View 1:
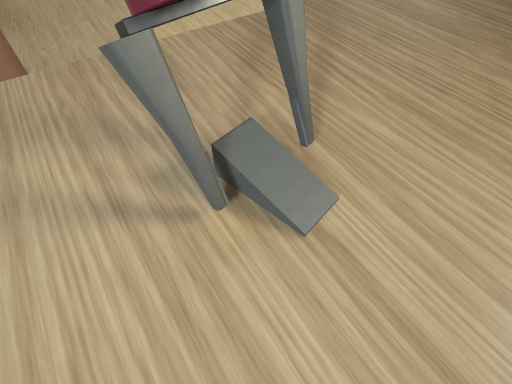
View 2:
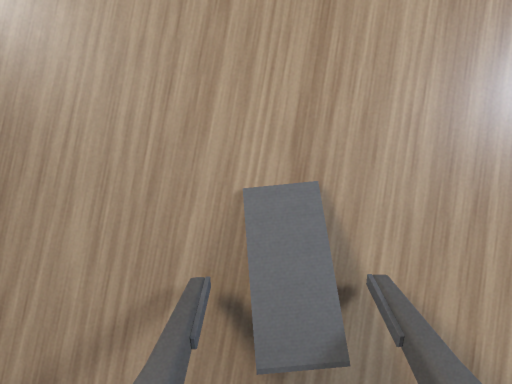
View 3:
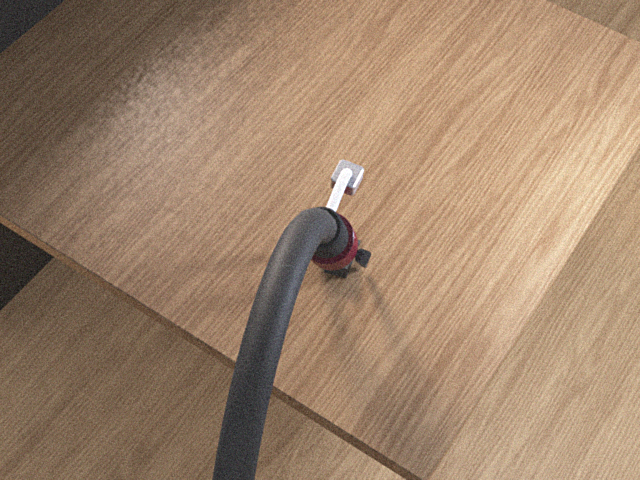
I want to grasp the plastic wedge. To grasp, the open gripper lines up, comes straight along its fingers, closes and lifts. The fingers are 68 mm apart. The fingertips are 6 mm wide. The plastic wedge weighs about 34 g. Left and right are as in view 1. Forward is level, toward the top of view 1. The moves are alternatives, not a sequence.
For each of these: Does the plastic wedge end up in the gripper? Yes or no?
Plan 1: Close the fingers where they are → Yes
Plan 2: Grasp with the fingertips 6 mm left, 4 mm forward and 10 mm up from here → Yes
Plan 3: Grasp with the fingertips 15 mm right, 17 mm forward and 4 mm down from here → No
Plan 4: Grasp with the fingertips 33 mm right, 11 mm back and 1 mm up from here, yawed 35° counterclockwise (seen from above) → No
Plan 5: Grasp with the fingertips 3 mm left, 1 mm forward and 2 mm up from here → Yes
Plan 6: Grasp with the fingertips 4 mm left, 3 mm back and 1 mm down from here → Yes
